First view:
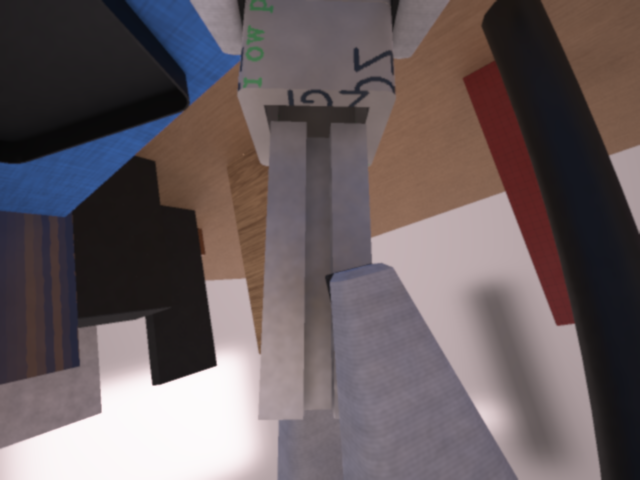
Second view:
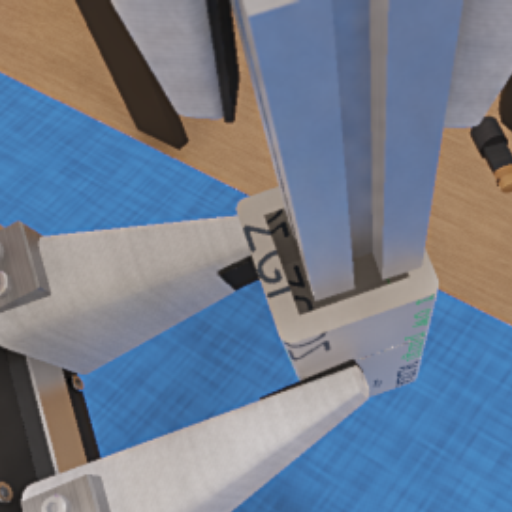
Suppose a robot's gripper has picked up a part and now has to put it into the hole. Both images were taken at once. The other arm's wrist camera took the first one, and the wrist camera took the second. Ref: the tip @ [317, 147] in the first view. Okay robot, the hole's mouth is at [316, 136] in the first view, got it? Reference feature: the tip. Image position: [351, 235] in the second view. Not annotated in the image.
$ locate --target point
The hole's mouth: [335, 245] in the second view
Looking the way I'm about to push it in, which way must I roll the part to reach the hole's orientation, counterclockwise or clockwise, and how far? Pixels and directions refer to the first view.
Counterclockwise, 1.6°.

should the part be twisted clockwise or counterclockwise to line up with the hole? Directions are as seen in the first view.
counterclockwise

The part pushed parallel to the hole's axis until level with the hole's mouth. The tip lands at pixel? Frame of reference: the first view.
[317, 143]

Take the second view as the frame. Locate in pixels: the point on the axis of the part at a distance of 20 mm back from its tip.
[346, 162]

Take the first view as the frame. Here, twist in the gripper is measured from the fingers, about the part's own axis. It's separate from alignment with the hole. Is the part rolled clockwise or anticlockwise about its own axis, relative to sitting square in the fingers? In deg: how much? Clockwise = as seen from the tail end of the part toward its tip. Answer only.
18.0° anticlockwise

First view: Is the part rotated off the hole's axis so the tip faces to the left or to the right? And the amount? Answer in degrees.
0.6° left

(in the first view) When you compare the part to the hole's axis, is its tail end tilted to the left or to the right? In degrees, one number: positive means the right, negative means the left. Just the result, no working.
0.6

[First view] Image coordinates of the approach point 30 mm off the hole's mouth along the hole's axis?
[314, 264]

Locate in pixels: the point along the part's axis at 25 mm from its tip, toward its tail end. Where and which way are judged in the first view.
[316, 249]

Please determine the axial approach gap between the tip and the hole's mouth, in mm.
1.1

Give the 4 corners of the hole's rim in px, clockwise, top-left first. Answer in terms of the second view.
[263, 215], [370, 178], [409, 277], [299, 315]

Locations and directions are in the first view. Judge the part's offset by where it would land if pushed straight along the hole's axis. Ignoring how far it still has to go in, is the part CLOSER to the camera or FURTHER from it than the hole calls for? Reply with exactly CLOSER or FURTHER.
FURTHER

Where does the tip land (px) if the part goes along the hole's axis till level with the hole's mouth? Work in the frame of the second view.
[351, 238]
